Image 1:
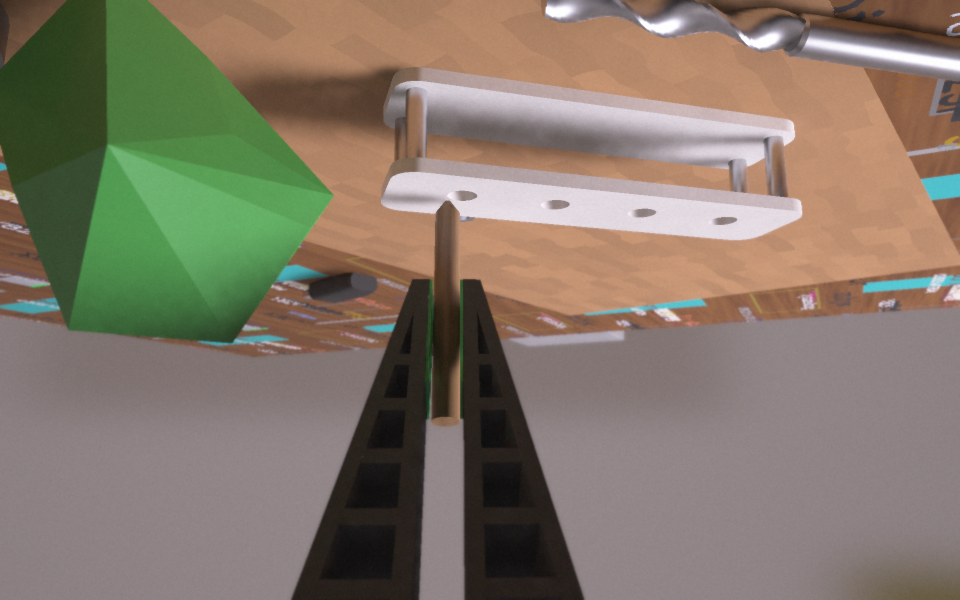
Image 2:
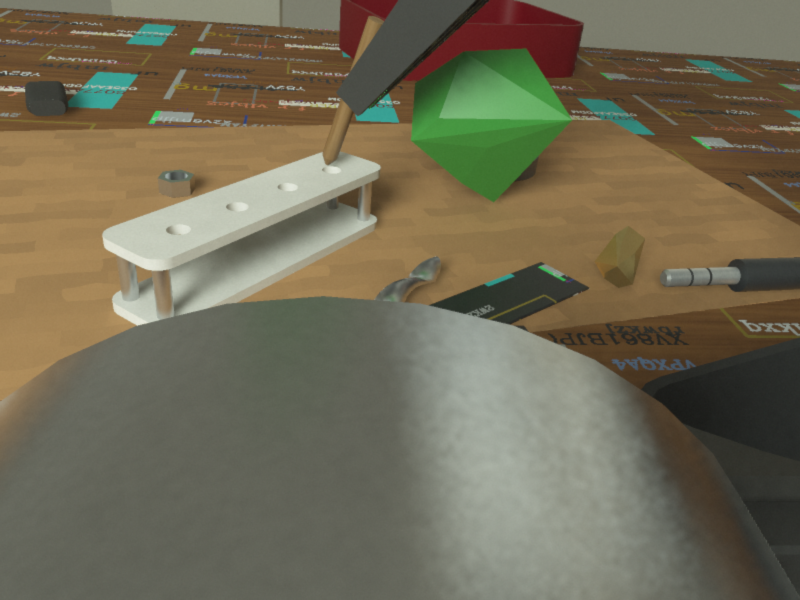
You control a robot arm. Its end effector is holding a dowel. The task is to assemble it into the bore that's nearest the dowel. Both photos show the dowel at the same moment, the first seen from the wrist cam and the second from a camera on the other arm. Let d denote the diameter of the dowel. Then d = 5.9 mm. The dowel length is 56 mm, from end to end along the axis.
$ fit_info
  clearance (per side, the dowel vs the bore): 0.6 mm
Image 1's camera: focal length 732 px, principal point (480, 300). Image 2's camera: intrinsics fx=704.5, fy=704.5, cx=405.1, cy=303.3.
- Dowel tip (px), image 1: (447, 202)
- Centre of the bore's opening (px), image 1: (462, 195)
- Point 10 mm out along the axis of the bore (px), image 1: (462, 236)
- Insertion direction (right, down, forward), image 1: [0.00, -0.98, 0.20]
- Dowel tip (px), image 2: (327, 164)
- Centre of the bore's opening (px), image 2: (331, 170)
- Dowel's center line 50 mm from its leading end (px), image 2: (371, 36)
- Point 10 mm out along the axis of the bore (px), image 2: (332, 143)
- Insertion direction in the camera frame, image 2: [-0.09, 0.85, 0.52]
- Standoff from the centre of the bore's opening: 0.4 mm
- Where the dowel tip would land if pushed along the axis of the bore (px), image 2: (327, 165)
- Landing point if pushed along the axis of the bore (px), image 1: (447, 200)
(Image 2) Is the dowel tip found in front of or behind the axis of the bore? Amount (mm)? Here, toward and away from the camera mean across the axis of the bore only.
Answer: Behind, 4.7 mm
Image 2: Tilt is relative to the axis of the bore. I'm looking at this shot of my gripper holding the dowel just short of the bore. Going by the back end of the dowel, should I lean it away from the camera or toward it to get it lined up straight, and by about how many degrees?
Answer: Away from the camera, 8°
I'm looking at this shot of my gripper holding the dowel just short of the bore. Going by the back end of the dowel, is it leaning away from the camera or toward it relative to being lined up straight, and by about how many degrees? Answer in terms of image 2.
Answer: Toward the camera, 8°
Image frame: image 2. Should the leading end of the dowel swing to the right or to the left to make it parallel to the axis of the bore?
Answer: Right
